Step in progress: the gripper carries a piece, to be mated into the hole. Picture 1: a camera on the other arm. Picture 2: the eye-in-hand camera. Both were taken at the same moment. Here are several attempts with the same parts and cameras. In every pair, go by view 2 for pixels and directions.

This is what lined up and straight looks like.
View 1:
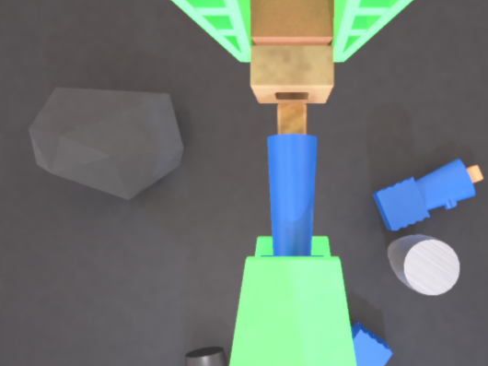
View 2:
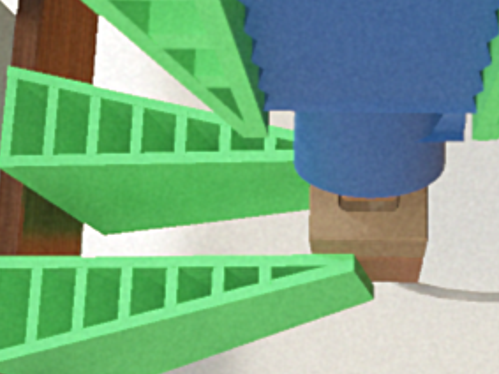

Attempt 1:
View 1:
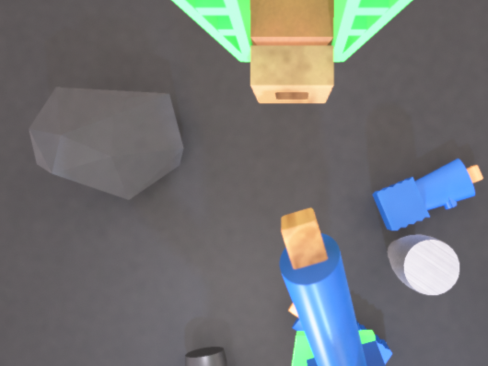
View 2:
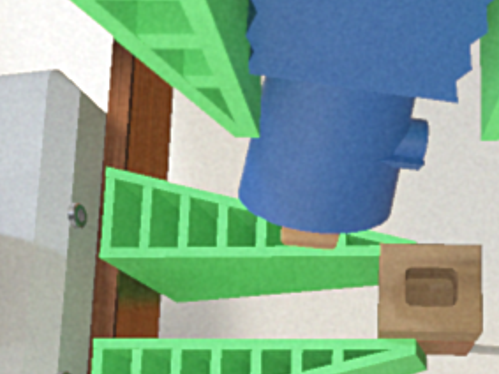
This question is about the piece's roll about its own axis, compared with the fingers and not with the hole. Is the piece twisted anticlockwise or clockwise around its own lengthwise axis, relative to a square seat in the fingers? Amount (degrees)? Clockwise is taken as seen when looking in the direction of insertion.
Anticlockwise, 2 degrees
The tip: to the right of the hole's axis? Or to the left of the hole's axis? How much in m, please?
Left, 0.0203 m
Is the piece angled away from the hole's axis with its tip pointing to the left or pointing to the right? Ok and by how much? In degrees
Left, 11 degrees
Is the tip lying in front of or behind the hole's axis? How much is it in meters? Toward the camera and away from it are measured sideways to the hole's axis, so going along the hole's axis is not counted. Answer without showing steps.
Behind, 0.0002 m
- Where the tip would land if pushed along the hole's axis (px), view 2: [318, 279]

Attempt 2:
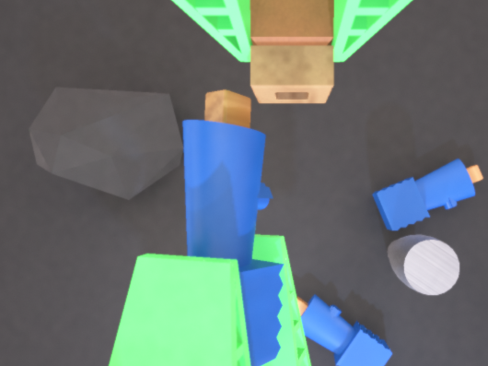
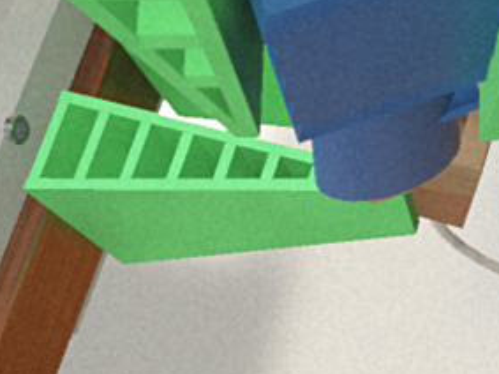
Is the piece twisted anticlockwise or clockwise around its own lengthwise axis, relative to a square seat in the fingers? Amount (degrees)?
Anticlockwise, 19 degrees
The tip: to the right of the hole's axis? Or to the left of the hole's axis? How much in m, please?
Left, 0.0060 m
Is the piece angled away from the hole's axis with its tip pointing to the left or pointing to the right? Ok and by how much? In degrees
Right, 4 degrees
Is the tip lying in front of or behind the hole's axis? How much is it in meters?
In front, 0.0124 m
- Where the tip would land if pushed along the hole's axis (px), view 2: [389, 182]

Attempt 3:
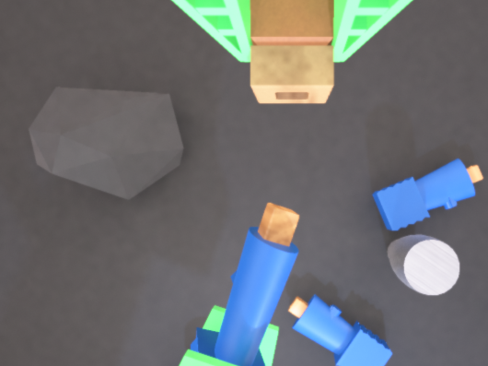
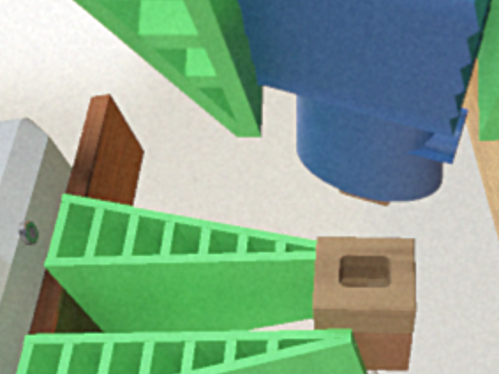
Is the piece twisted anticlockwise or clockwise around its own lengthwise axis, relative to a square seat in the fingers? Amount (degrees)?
Clockwise, 16 degrees
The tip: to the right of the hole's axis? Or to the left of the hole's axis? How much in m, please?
Right, 0.0002 m
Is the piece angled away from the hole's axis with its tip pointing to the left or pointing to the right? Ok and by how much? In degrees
0 degrees
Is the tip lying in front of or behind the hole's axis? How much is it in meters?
In front, 0.0019 m
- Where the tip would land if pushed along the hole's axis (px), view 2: [365, 279]
